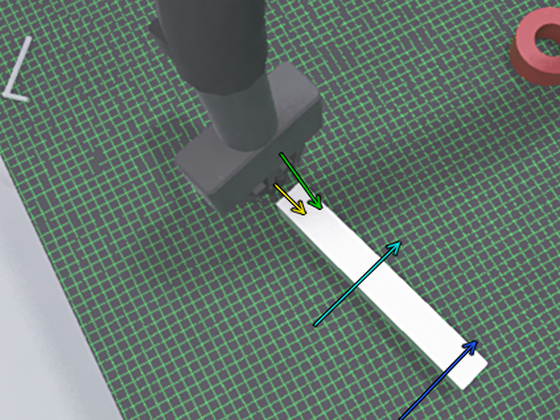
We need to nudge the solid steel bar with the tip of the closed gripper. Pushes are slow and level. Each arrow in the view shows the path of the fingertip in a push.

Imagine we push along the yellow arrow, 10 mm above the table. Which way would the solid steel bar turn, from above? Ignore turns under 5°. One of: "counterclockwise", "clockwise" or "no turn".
no turn
